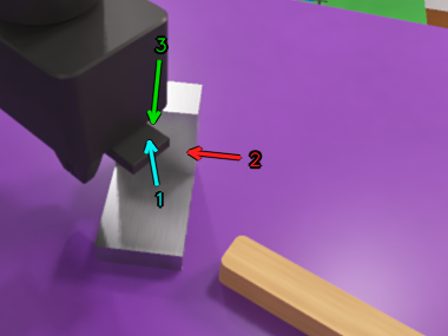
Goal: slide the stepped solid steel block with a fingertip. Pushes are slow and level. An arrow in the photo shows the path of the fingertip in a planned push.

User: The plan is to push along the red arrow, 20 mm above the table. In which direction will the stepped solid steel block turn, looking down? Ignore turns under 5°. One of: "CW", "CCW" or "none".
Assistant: CCW
